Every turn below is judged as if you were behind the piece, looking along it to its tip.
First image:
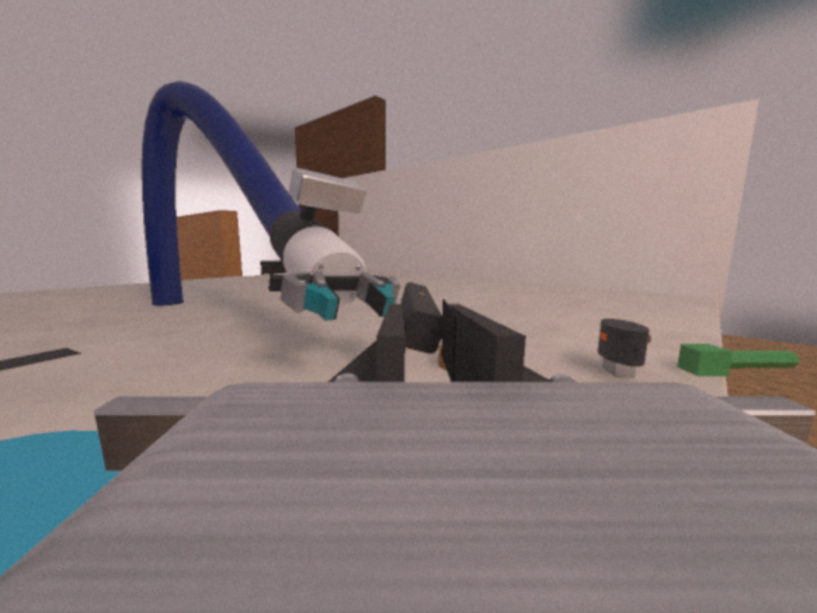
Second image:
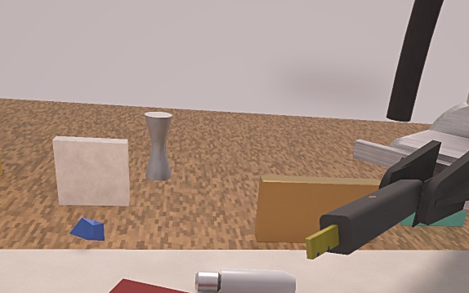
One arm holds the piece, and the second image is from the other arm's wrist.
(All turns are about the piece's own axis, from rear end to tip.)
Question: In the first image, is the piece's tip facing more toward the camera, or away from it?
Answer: away
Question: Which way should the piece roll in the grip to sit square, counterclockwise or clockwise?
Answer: counterclockwise
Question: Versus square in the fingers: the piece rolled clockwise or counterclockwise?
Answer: clockwise
